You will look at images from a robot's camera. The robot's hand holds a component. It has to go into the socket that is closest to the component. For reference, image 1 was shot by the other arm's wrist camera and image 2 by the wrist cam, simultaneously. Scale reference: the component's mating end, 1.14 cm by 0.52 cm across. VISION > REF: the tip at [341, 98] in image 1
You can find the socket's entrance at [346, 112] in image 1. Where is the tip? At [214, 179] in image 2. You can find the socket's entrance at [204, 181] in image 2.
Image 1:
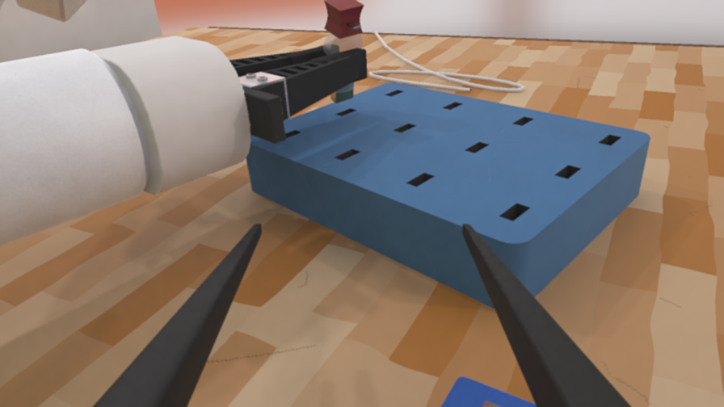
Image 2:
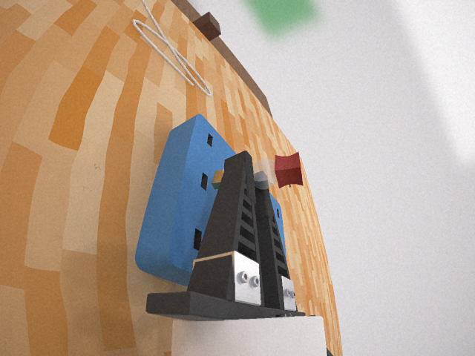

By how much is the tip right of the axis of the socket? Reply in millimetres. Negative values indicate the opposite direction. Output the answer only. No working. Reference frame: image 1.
-2
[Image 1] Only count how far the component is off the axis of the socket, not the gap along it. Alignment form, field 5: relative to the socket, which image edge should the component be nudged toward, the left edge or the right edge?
Right edge
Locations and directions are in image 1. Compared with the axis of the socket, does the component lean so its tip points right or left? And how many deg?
left, 6 deg
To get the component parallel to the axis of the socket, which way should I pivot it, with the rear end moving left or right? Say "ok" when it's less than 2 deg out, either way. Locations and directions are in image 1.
left
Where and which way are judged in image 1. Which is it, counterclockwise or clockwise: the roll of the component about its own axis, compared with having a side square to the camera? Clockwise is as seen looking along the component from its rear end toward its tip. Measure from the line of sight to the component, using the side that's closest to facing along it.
counterclockwise
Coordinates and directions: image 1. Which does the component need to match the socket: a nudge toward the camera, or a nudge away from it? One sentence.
It needs a nudge away from the camera.
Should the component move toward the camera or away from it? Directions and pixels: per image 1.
away
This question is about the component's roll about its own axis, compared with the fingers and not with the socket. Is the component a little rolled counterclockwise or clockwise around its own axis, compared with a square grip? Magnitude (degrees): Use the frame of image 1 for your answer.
clockwise, 10 deg
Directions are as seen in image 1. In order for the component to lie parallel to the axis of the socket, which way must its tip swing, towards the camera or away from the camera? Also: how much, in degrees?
towards, 14 deg
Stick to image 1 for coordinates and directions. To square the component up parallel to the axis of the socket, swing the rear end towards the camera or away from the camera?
away
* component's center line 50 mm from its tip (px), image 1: [343, 7]
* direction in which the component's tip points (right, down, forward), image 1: [-0.04, 0.74, 0.67]
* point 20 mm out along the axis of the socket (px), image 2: [230, 170]
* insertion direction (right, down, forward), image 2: [-0.85, 0.33, 0.41]
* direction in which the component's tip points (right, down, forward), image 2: [-0.95, 0.12, 0.29]
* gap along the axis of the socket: 8 mm
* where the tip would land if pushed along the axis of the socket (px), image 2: [204, 184]
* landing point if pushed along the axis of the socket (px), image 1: [343, 113]
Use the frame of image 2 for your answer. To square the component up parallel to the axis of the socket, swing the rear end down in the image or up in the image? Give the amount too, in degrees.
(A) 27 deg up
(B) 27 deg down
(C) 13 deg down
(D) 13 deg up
D
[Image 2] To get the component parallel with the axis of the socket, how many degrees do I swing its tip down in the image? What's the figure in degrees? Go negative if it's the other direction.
13
